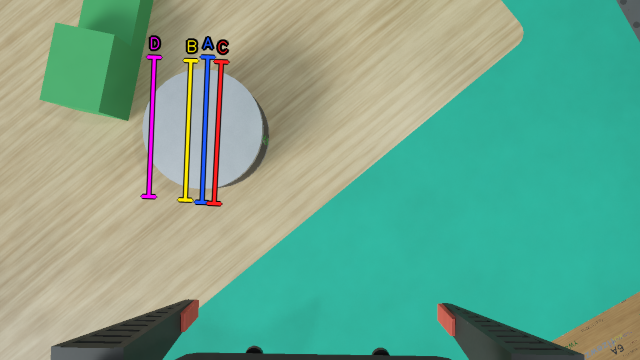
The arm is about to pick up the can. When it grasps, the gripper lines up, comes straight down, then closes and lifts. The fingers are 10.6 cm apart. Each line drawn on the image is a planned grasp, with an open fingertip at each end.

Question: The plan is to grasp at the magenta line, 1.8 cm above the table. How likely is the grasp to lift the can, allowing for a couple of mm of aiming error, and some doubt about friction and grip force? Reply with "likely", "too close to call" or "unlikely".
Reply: unlikely
